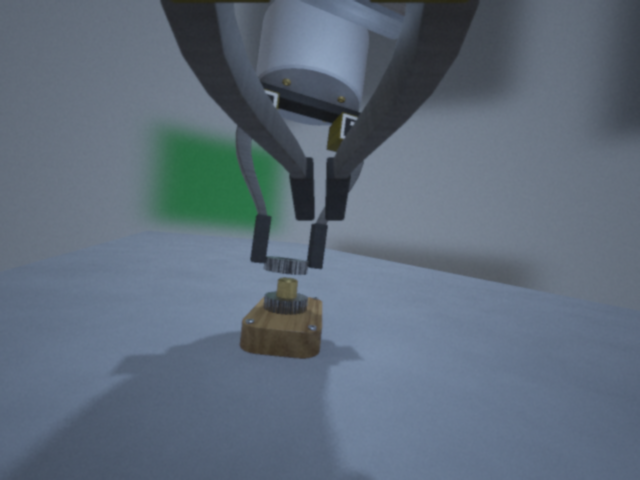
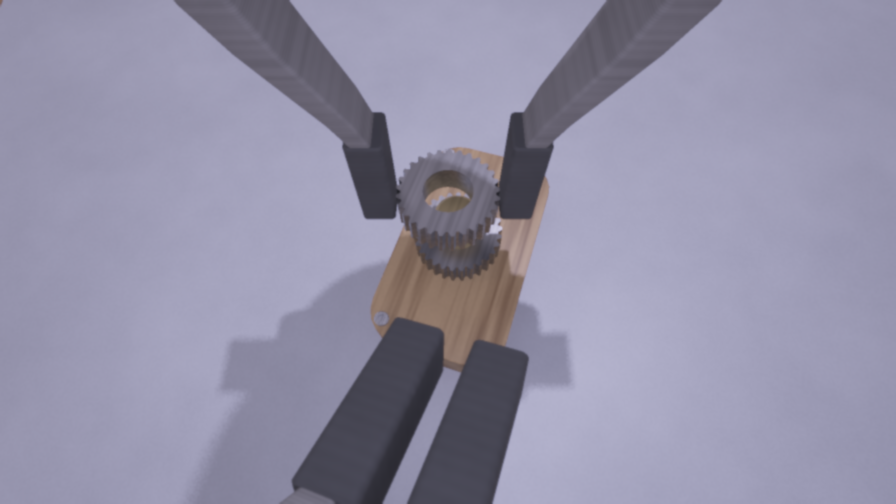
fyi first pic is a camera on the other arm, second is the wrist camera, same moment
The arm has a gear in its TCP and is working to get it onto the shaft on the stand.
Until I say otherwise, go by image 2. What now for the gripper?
Tilt the gear's upper end 2° to the left, pivoting on its lower end. Move the gear 2.4 mm to the right and 0.8 mm further from the camera. Then slide it straight on.
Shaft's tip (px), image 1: (288, 278)
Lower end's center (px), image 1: (285, 271)
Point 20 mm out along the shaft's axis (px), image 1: (291, 248)
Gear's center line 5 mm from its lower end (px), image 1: (286, 263)
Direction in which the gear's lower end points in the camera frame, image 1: [-0.13, 0.99, -0.02]
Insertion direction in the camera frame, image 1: [-0.10, 0.99, 0.02]
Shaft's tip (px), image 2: (456, 212)
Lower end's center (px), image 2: (448, 207)
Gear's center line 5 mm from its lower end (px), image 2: (448, 197)
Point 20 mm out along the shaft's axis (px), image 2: (455, 172)
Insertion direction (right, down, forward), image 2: [0.04, 0.42, 0.90]
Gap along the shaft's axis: 4.7 mm
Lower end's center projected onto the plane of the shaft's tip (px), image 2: (448, 215)
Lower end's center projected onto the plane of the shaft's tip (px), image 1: (284, 278)
